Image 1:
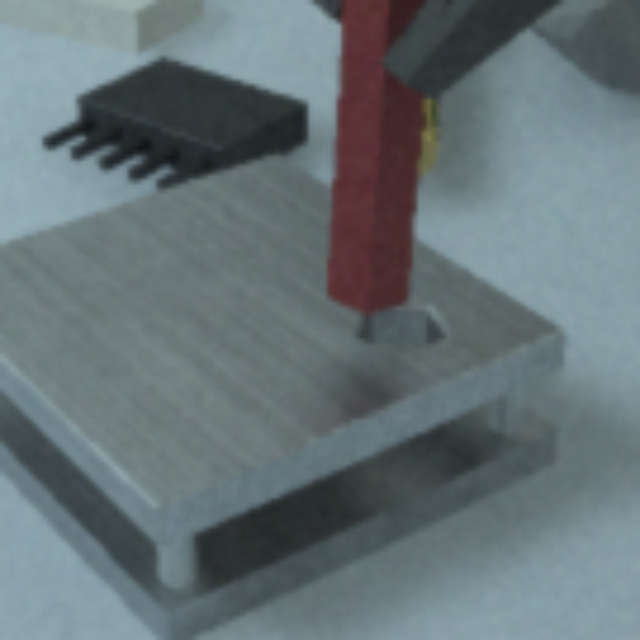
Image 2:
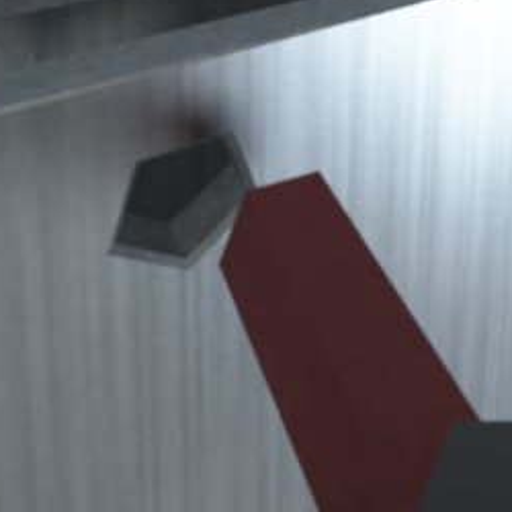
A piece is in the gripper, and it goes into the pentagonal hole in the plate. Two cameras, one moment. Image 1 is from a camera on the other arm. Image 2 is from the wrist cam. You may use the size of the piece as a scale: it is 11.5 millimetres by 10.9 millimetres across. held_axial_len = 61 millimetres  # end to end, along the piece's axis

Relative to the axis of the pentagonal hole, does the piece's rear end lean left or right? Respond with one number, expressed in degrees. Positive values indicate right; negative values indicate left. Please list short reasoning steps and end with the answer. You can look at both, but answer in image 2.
Tip at (278, 223)
20 mm back along its center line: (363, 383)
If it were straight, that would be at (376, 380)
The difference has a component of 13.9 px left
At about 14.9 px/mm, that's 13.9 / 14.9 = 0.9 mm
Its rear end leans asin(0.9 / 20) = 3° that way, so its tip points right
So: -3
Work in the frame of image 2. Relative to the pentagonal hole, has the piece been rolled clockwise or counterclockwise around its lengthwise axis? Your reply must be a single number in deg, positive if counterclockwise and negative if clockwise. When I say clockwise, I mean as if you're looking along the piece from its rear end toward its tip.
-3
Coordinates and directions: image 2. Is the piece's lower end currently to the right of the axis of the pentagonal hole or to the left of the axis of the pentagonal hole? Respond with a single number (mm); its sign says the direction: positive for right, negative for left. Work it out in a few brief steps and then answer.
Tip at (278, 223), pentagonal hole at (187, 202)
Gap along the axis ≈ 7.5 mm
Pushed straight in, it lands at (251, 179)
Its miss has a component of 67.5 px right
Scale that way ≈ 11.35 px/mm
Offset = 67.5 / 11.35 = 5.9 mm
So: 5.9
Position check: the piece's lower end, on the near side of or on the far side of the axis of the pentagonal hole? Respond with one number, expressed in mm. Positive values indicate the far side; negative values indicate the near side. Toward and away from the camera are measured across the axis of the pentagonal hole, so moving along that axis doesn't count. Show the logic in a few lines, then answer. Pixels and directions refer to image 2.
Image 2: tip at (278, 223), pentagonal hole at (187, 202)
Image 1: tip at (367, 296), pentagonal hole at (401, 326)
Let g be the gap along the axis, d the offset away from image 2's camera, and s the offset to the right in image 2
s ≈ 6.0 mm
In image 2 it looks 6.3 mm out along the axis: 0.64 g + 0.77 d - 0.04 s = 6.3
In image 1 it looks -4.9 mm across the axis (right is positive): -0.88 d - 0.48 s = -4.9
Solving: g = 7.5 mm, d = 2.3 mm
So: 2.3
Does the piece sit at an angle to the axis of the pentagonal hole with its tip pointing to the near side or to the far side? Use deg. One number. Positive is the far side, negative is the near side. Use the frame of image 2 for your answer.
2
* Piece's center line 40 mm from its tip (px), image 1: (386, 31)
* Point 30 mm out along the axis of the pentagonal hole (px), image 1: (404, 140)
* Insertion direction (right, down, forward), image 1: [0.02, 0.89, 0.46]
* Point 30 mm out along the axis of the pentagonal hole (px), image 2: (312, 453)
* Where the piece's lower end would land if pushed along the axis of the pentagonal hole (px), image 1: (367, 340)
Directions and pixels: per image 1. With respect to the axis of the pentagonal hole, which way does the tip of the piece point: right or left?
Left
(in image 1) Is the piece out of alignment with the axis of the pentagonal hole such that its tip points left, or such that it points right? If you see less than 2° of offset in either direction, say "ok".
Left
